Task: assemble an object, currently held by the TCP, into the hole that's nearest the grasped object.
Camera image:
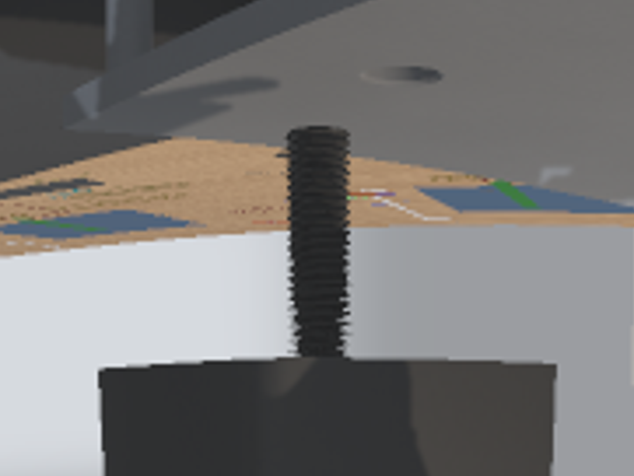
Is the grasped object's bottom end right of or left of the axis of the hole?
left
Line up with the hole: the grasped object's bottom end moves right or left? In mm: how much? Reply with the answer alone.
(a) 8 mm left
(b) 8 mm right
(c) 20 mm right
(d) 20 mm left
b
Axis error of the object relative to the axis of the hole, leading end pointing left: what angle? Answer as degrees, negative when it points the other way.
0
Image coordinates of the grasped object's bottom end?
(318, 132)
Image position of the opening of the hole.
(402, 76)
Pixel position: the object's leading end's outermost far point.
(319, 139)
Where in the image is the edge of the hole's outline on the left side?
(364, 75)
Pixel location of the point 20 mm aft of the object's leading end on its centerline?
(319, 342)
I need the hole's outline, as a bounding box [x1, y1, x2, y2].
[364, 67, 439, 84]
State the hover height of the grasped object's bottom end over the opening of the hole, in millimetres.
6
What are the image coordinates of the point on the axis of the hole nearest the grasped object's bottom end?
(402, 134)
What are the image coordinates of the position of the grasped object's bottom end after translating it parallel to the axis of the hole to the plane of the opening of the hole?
(317, 74)
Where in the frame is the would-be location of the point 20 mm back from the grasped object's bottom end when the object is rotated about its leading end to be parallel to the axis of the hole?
(318, 342)
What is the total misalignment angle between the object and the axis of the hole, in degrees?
1
